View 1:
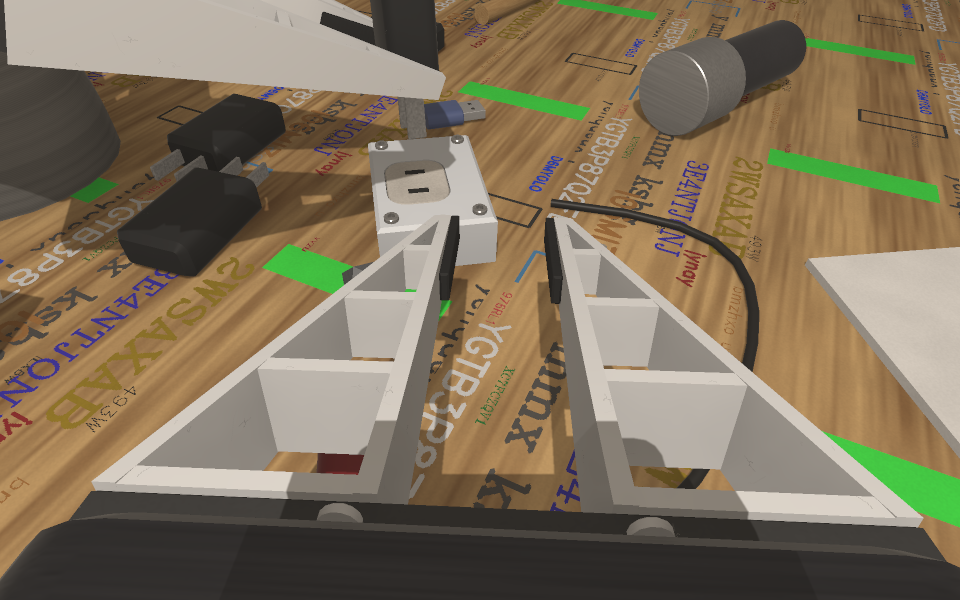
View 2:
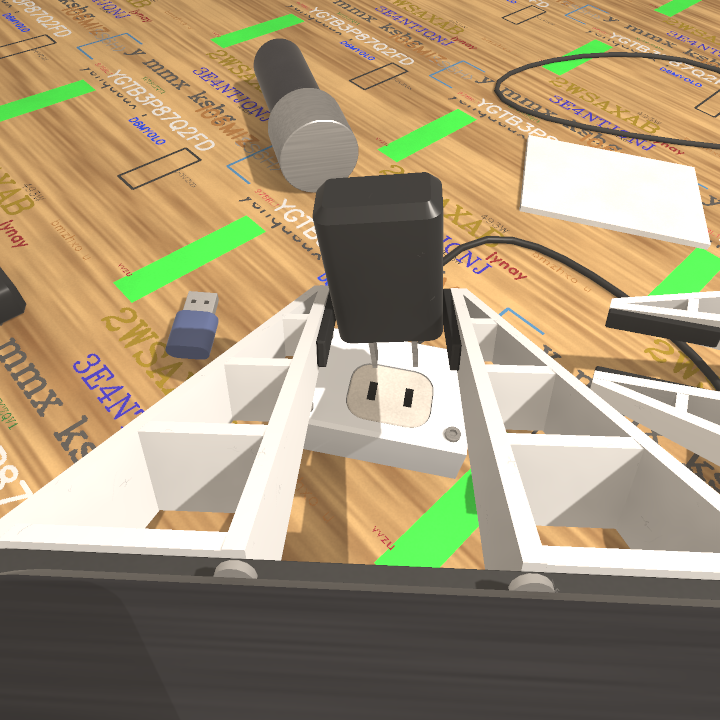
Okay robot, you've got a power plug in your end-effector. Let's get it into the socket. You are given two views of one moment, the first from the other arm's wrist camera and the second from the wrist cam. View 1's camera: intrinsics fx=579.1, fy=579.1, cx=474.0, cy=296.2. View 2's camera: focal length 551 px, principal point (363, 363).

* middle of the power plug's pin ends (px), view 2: (395, 360)
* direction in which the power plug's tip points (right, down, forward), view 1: [0.03, 0.82, 0.57]
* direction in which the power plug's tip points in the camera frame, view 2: [0.11, 0.60, 0.79]
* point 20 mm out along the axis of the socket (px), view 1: (413, 133)
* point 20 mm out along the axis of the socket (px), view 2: (397, 360)
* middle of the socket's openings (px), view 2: (390, 394)
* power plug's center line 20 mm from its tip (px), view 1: (407, 74)
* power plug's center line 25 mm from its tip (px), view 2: (389, 306)
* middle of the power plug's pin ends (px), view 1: (413, 132)
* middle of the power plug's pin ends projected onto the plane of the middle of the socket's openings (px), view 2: (388, 394)

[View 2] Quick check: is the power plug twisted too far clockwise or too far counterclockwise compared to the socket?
counterclockwise

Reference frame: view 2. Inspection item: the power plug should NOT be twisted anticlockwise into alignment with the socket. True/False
True

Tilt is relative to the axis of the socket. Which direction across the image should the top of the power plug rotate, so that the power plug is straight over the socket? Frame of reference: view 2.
Right

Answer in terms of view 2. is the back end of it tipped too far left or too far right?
left
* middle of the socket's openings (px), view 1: (416, 181)
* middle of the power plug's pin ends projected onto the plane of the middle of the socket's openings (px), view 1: (416, 180)
